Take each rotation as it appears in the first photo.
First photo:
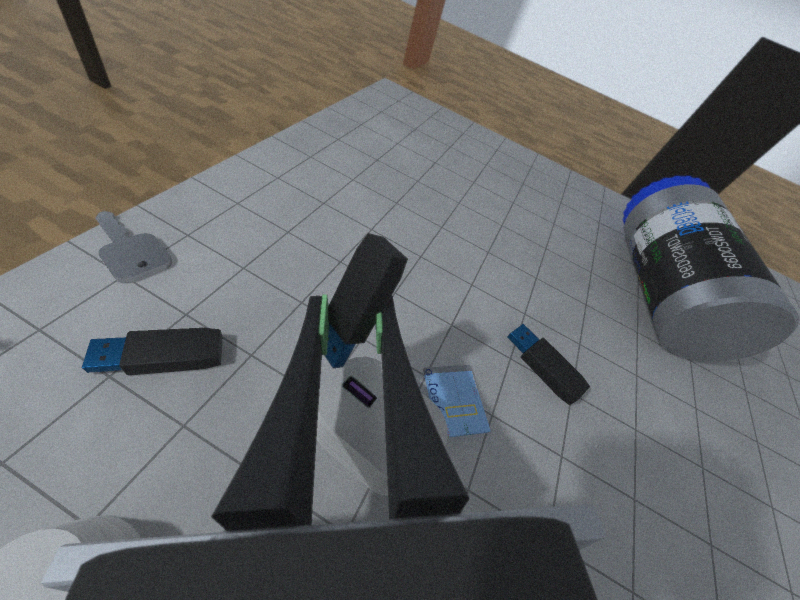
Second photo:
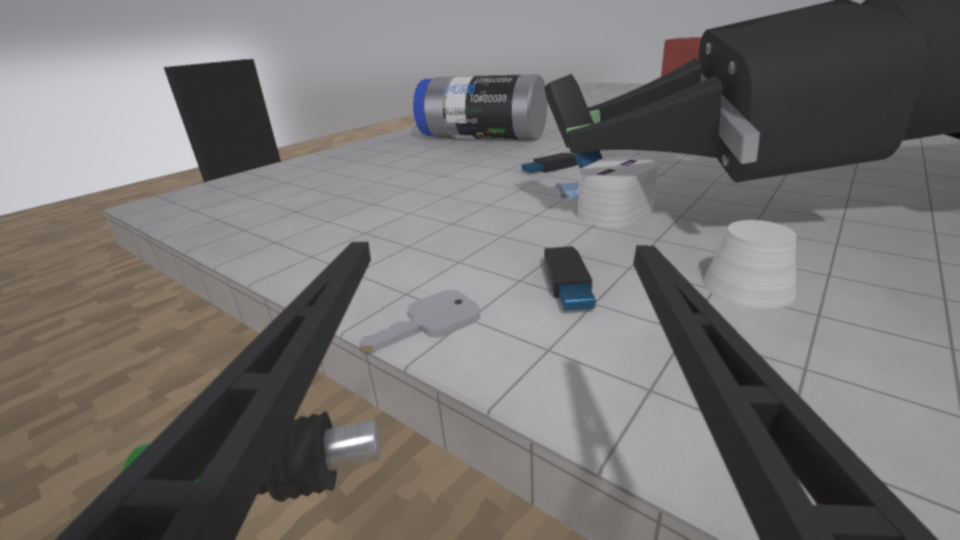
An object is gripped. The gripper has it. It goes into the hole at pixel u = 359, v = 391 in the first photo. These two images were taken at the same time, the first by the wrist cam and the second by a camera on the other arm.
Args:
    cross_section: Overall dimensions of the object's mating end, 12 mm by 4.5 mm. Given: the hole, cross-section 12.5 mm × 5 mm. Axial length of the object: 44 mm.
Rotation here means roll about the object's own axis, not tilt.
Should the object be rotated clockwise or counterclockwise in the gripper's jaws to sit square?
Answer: Clockwise
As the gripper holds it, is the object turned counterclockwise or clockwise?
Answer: Counterclockwise
